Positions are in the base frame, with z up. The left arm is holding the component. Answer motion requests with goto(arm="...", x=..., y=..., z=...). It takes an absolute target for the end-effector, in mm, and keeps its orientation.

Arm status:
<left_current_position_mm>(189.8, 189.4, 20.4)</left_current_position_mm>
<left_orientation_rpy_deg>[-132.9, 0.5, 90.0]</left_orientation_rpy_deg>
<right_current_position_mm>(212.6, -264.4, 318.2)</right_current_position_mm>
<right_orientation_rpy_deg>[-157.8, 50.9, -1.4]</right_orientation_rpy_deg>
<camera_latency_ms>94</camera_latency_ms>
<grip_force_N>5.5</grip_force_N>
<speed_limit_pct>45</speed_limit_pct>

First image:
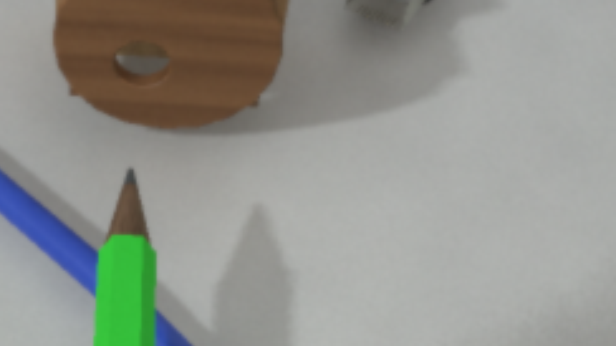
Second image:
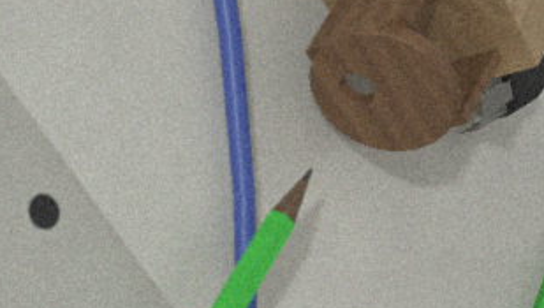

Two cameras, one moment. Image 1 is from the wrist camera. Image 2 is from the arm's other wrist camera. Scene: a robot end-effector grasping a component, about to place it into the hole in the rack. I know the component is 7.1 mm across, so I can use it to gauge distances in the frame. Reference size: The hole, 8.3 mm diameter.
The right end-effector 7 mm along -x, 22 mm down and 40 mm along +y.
goto(arm="right", x=205.6, y=-224.4, z=296.2)
